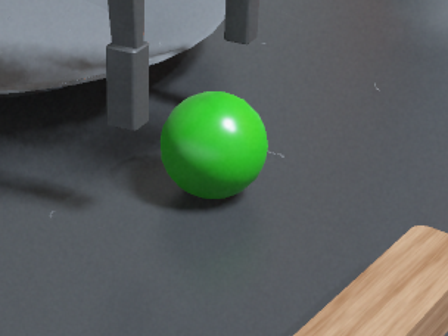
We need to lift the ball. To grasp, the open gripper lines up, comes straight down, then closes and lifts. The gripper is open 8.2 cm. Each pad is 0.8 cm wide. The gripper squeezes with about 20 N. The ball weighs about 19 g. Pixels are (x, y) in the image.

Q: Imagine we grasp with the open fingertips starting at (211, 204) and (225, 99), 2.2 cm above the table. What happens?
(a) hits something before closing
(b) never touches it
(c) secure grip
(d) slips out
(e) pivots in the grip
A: c
